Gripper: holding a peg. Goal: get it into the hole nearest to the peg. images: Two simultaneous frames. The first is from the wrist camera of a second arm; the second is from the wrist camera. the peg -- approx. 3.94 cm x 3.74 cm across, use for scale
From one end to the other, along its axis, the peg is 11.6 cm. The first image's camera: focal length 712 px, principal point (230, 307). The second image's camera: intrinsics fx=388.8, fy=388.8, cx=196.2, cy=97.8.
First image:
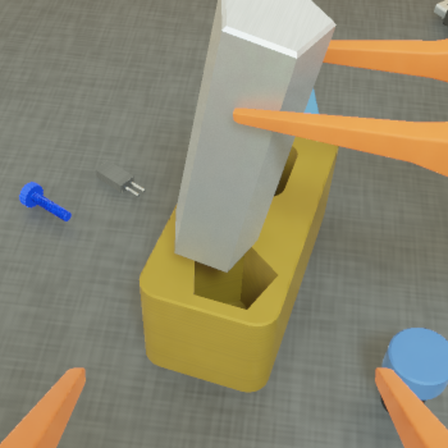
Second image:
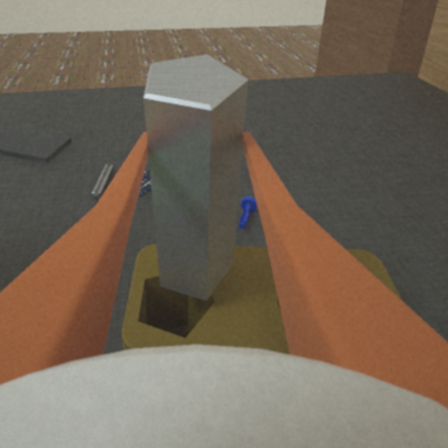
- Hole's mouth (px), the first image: (232, 273)
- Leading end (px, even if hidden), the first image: (212, 236)
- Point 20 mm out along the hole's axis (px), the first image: (234, 244)
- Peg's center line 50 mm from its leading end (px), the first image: (233, 158)
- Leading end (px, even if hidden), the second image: (193, 265)
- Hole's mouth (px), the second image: (174, 300)
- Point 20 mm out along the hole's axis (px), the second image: (174, 271)
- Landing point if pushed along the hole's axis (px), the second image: (193, 279)
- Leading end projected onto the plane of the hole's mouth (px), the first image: (211, 251)

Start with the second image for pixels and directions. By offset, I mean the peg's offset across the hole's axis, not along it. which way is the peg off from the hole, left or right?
right

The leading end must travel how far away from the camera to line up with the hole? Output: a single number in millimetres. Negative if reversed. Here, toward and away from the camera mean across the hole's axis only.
-12.5

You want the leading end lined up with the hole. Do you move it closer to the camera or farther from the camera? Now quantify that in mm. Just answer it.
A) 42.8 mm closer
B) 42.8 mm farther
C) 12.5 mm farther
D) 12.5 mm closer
D

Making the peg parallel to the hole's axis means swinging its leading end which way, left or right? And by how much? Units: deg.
Left, 1 degree

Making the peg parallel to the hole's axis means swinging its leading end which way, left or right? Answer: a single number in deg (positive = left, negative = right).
1

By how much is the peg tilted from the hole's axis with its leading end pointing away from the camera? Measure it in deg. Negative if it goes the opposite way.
9

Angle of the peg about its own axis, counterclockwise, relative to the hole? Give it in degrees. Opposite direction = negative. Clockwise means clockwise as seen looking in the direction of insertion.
1
